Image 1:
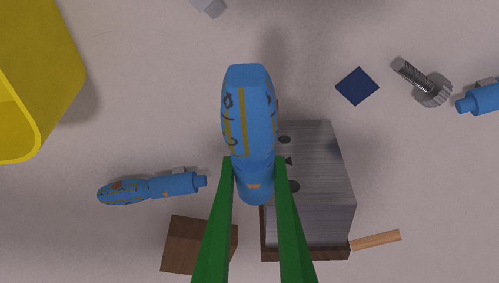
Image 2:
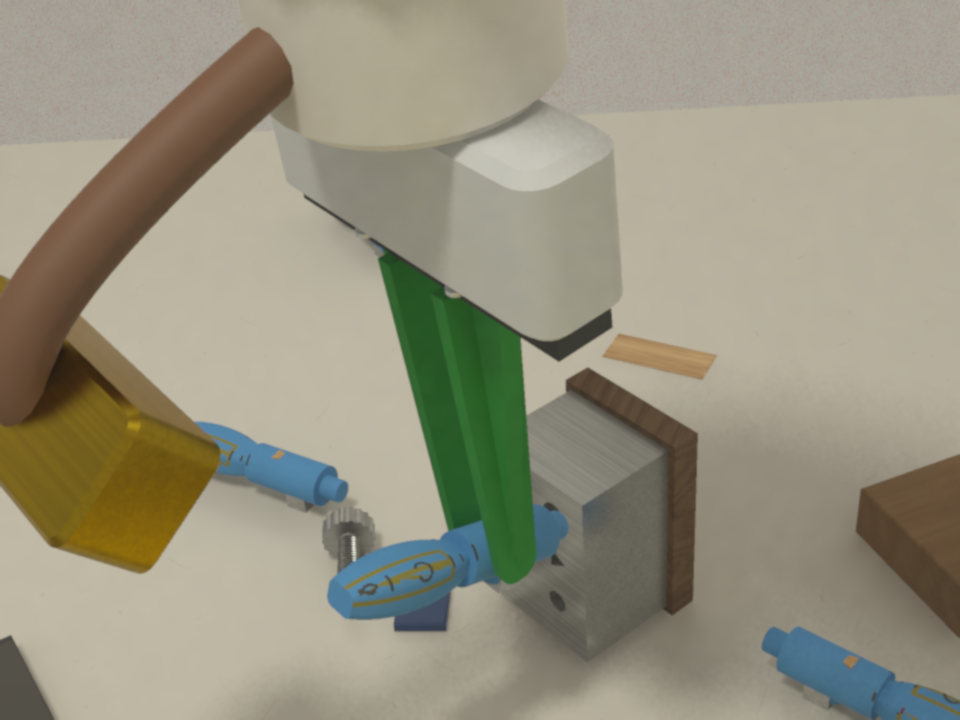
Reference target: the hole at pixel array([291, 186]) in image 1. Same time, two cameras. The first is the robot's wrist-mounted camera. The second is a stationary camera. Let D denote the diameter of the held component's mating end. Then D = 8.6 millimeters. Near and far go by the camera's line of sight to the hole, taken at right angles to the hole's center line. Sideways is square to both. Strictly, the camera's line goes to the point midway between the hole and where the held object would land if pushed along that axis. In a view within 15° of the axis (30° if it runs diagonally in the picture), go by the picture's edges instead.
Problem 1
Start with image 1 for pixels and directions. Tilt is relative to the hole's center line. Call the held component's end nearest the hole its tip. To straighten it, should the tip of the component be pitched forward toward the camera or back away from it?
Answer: The tip should be pitched forward toward the camera.
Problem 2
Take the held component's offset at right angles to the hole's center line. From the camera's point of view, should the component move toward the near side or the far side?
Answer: Toward the far side.
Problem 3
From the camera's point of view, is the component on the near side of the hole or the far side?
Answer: The near side.
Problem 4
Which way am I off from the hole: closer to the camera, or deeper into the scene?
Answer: Closer to the camera.
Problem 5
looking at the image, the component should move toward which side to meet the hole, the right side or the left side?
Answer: the right side
